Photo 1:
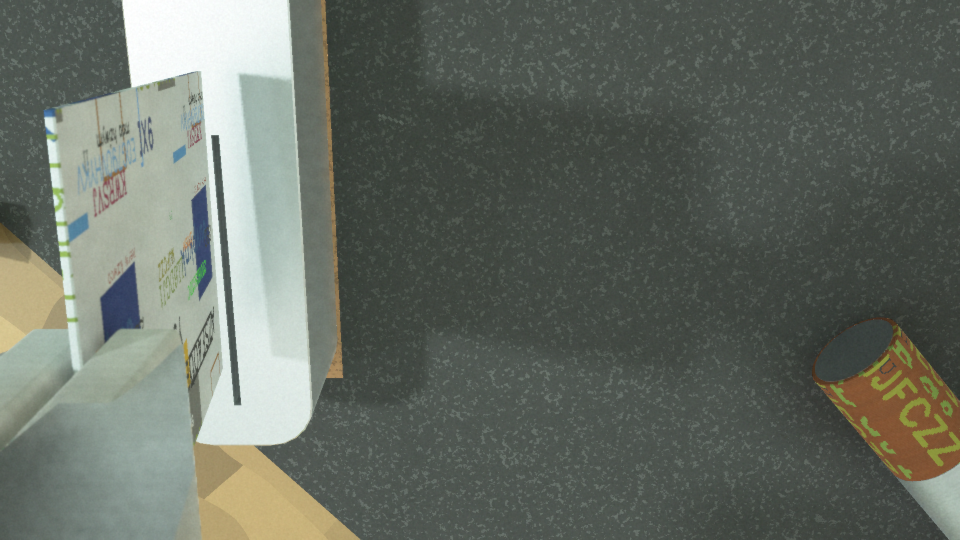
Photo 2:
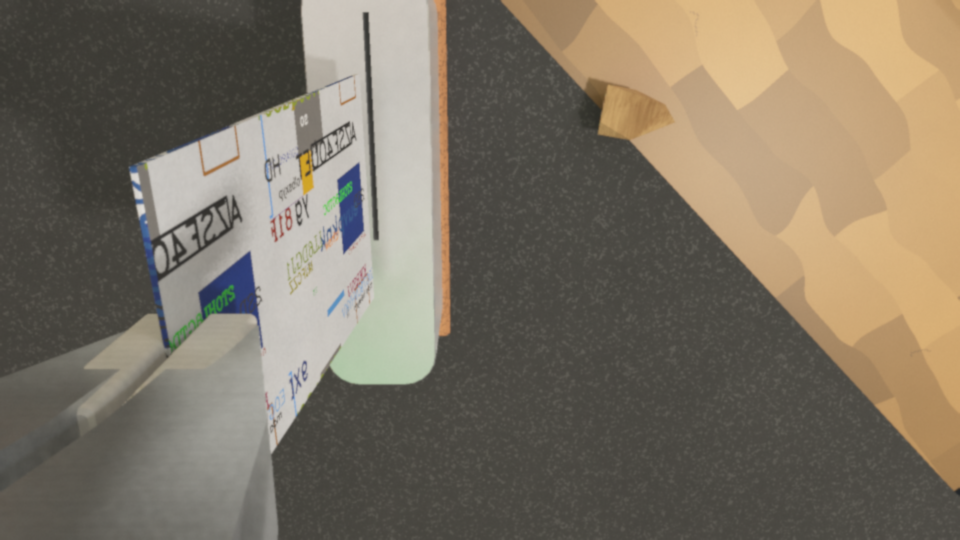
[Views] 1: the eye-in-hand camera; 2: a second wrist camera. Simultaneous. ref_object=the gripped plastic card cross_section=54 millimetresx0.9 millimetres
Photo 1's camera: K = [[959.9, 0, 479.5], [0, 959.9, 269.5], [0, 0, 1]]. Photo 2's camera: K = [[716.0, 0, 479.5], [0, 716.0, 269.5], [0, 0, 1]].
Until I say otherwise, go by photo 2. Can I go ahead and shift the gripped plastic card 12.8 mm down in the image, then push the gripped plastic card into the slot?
Not yet. That move goes the wrong way. Swing the gripped plastic card's back end 8 degrees right and 4 degrees up in the image, pivoting on its tip. Move the gripped plastic card 12.8 mm up in the image. Then slide it straight in.
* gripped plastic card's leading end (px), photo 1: (210, 225)
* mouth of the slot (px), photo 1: (226, 276)
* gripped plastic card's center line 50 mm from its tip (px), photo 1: (156, 300)
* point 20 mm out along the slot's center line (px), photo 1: (197, 312)
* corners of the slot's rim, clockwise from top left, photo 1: (211, 139), (219, 139), (241, 401), (233, 401)
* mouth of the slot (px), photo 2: (371, 131)
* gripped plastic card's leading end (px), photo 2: (365, 192)
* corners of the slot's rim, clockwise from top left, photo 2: (362, 15), (368, 16), (379, 237), (373, 237)
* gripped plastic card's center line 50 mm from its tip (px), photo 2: (283, 272)
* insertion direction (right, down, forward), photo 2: [0.00, -0.31, 0.95]
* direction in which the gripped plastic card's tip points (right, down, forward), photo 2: [0.13, -0.37, 0.92]
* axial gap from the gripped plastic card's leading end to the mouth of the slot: 9.8 mm
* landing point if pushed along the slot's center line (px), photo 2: (371, 183)
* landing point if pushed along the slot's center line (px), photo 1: (224, 211)
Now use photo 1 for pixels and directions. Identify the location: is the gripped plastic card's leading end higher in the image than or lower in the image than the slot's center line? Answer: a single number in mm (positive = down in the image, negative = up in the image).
-12.8
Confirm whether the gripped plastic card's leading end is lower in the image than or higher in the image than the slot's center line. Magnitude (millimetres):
higher, 12.8 mm
